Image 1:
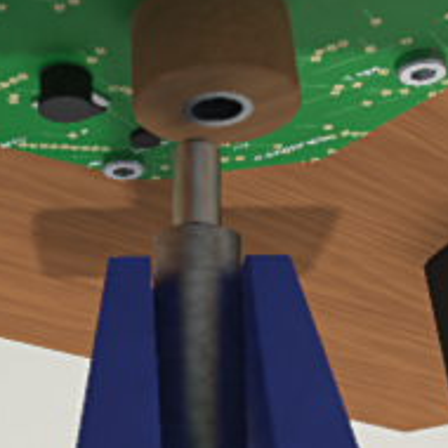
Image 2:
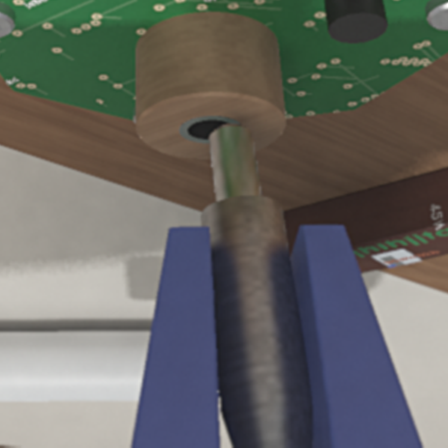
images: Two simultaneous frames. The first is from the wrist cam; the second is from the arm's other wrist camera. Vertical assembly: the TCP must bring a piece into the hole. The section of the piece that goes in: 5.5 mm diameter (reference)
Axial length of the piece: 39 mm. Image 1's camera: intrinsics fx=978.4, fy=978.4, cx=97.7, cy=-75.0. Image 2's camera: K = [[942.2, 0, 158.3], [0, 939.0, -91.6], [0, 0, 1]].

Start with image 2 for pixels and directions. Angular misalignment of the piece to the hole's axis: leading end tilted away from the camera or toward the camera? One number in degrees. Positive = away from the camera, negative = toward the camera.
4
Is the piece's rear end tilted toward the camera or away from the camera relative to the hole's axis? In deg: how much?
Toward, 4 degrees
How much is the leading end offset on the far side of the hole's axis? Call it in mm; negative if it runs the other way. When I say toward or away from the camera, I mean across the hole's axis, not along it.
-4.1
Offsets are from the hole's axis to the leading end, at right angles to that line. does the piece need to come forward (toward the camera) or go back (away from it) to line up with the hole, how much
back, 4.1 mm
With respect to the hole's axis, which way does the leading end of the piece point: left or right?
Left
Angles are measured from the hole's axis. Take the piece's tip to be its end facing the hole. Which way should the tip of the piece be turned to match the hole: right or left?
Right
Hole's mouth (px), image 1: [217, 109]
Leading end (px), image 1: [197, 143]
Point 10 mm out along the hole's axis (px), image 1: [224, 190]
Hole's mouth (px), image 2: [210, 129]
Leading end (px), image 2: [230, 131]
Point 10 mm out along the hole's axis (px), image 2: [214, 204]
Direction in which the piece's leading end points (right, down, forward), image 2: [-0.07, -0.73, 0.68]
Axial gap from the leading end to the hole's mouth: 2.3 mm
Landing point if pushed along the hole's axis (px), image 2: [229, 115]
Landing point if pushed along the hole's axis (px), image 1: [195, 126]
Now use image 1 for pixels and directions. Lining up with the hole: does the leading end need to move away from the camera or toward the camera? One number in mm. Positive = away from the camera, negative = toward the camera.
-4.0
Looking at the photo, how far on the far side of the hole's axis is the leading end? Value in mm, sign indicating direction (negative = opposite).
4.0
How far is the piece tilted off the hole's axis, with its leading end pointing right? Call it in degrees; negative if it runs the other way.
4
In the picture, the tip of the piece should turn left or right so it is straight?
left
